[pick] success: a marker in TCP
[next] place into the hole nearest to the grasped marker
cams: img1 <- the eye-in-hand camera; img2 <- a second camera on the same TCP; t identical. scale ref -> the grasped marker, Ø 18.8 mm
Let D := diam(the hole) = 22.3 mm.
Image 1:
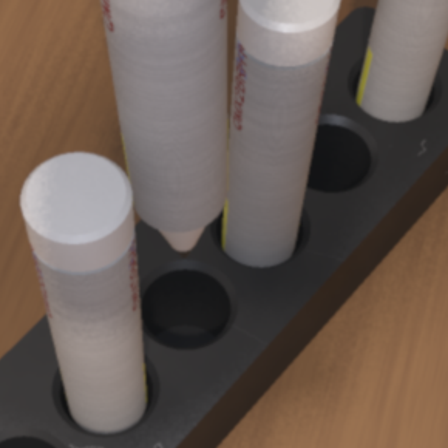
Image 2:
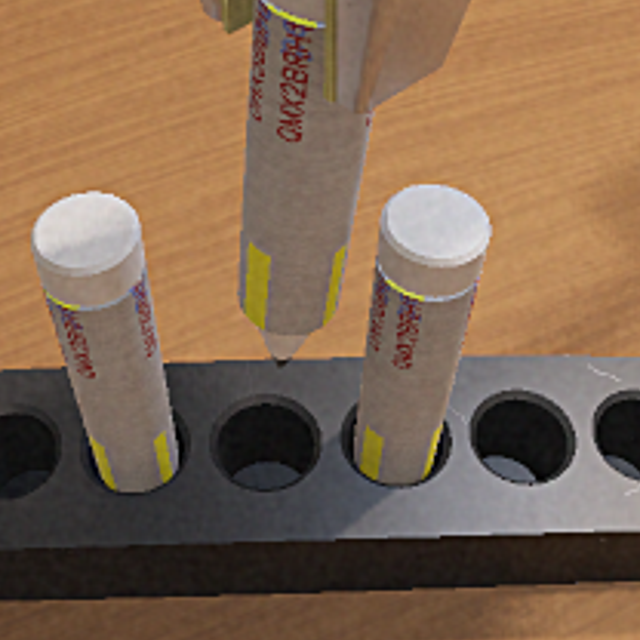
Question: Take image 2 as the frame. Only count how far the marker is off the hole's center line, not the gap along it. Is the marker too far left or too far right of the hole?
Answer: right

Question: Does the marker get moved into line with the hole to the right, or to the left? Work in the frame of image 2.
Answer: left

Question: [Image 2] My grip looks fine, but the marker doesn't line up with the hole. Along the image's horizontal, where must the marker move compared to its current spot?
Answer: To the left of it.

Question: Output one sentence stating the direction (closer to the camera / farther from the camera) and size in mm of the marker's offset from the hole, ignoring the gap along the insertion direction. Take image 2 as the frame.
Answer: The marker is 2 mm farther from the camera.

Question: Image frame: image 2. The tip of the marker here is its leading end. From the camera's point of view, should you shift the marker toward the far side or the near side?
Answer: The near side

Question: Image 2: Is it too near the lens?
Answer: No

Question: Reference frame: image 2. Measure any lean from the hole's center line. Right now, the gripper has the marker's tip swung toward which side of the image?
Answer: Left

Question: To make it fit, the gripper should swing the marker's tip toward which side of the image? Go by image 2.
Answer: Right
